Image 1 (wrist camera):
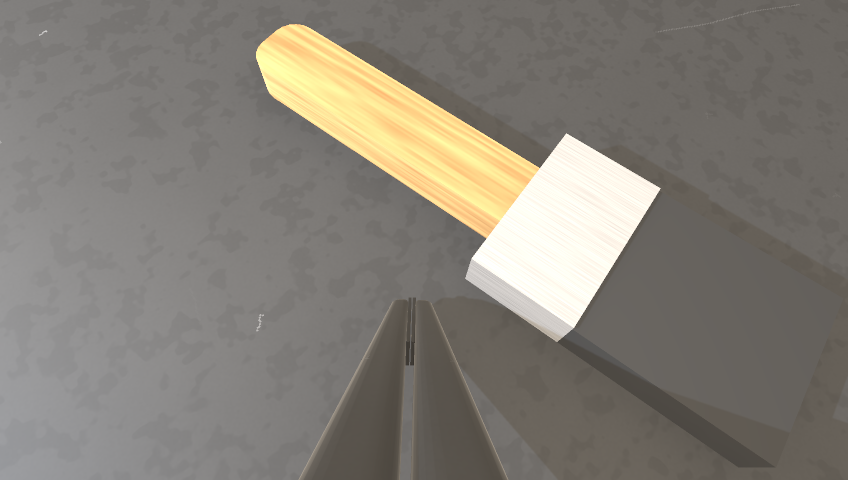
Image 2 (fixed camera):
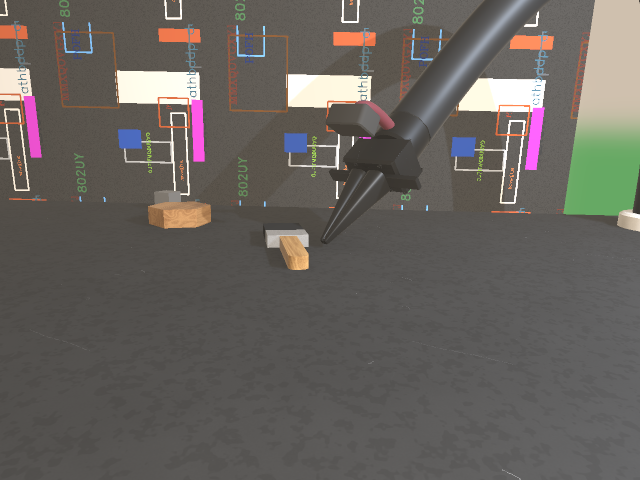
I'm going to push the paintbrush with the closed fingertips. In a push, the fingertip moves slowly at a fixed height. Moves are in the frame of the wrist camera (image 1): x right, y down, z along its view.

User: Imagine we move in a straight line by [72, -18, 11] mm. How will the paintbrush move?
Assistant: It slides, and turns counterclockwise by about 25° (seen from above).

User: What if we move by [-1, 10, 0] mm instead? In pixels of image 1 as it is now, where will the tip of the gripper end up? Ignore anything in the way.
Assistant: [406, 351]

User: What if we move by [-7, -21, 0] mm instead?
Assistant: [380, 213]

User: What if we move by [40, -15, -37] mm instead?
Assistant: [666, 240]
